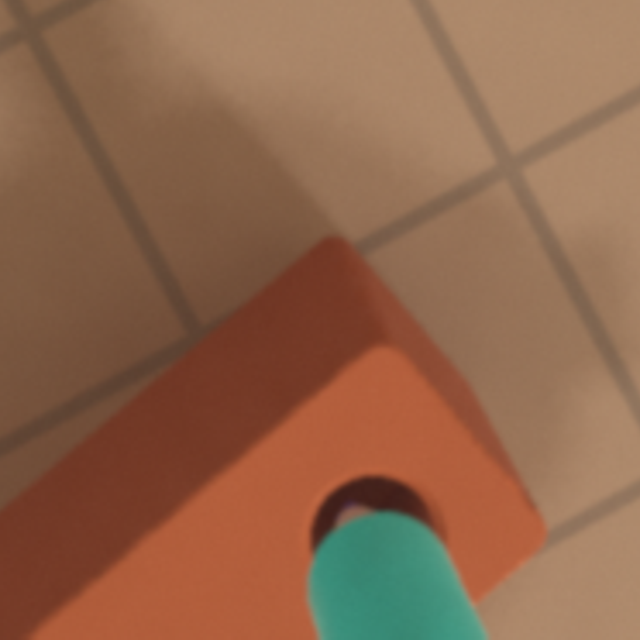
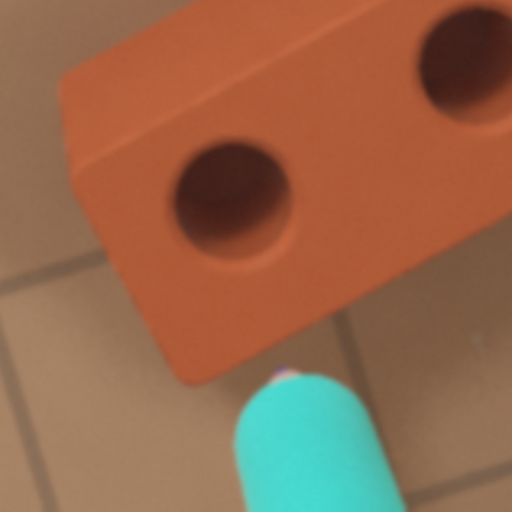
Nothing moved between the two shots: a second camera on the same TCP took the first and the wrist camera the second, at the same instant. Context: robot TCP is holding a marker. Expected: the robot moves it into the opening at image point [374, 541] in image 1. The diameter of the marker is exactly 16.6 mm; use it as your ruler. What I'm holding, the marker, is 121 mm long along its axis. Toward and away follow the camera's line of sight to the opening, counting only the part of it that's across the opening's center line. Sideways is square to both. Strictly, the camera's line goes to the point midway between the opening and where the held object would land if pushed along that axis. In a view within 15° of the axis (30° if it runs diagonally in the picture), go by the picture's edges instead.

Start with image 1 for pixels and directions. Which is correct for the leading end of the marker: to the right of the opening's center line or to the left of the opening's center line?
Left
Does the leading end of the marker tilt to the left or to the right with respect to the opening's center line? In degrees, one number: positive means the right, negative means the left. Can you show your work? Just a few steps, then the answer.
Leading end at [350, 509]
30 mm back along its center line: [396, 625]
If it were straight, that would be at [388, 625]
The difference has a component of 7.9 px to the right
At about 9.32 px/mm, that's 7.9 / 9.32 = 0.8 mm
Its rear end leans asin(0.8 / 30) = 2° that way, so its leading end points to the left
So: -2
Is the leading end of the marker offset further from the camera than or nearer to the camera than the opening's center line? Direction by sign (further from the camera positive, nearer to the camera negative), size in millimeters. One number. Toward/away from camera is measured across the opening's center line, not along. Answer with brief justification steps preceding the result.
Image 1: leading end at [350, 509], opening at [374, 541]
Image 2: leading end at [283, 374], opening at [234, 205]
Let g be the gap along the axis, d the offset away from image 1's camera, and s the offset to the right in image 1
s ≈ -1.6 mm
In image 1 it looks -4.3 mm out along the axis: 0.42 g + 0.91 d + 0.01 s = -4.3
In image 2 it looks 21.7 mm out along the axis: 0.33 g - 0.91 d - 0.23 s = 21.7
Solving: g = 22.7 mm, d = -15.2 mm
So: -15.2
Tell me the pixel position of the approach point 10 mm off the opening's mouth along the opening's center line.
[385, 575]
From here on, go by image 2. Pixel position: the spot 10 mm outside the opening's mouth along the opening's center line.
[244, 228]
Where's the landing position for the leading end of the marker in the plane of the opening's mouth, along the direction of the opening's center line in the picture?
[259, 309]
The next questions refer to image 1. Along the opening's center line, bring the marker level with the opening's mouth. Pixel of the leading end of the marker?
[327, 439]
